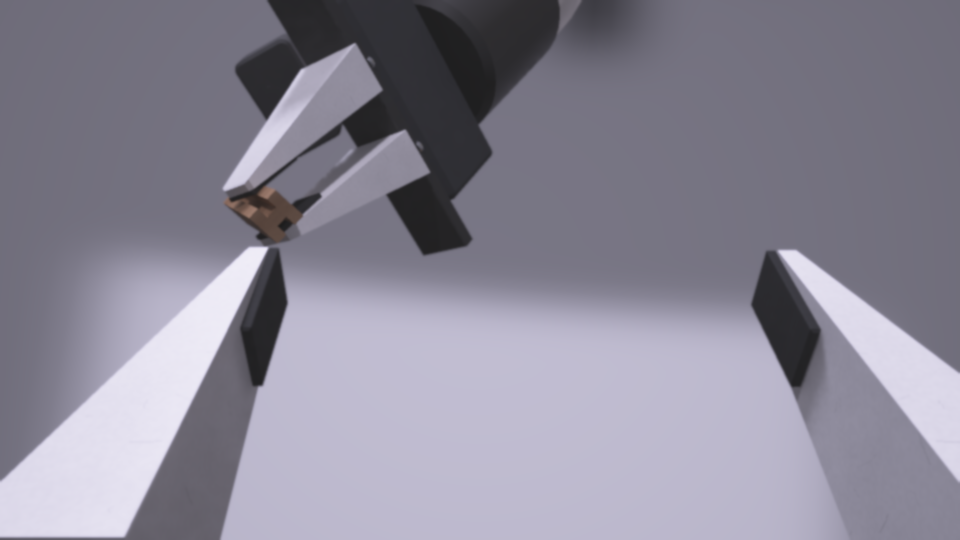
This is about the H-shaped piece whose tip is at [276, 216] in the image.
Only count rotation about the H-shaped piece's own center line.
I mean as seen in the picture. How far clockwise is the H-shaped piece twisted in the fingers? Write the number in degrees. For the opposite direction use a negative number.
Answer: -13
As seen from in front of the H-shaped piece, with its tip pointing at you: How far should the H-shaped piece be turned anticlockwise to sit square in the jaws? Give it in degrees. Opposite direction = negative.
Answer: -13
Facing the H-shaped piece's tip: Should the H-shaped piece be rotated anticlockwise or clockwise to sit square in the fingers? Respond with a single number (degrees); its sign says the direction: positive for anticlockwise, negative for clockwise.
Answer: -13
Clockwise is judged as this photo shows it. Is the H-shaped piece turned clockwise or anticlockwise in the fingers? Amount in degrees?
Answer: anticlockwise, 13°
